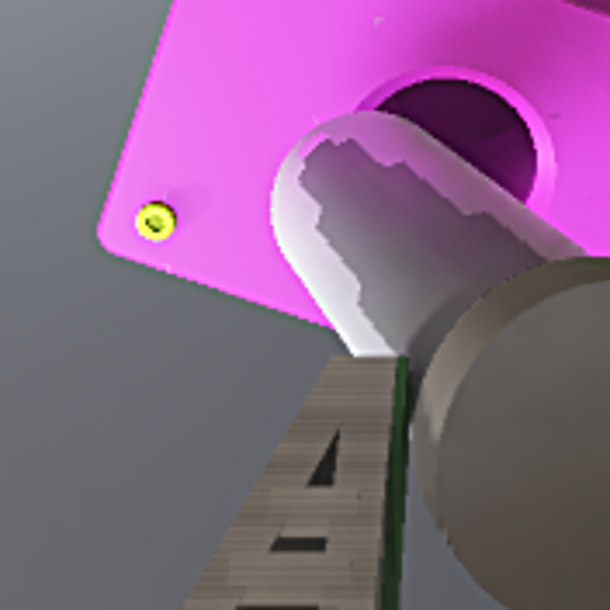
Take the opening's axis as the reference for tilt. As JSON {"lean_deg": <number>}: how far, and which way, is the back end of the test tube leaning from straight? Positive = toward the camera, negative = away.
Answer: {"lean_deg": 14}
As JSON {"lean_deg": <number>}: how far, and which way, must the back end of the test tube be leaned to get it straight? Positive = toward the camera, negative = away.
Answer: {"lean_deg": -14}
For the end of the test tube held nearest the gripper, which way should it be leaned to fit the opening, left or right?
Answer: left
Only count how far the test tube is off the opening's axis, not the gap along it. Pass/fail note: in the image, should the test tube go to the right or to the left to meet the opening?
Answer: To the right
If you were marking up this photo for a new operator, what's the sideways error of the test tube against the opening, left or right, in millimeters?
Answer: Left, 7 mm
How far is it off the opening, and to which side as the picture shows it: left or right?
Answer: 7 mm to the left
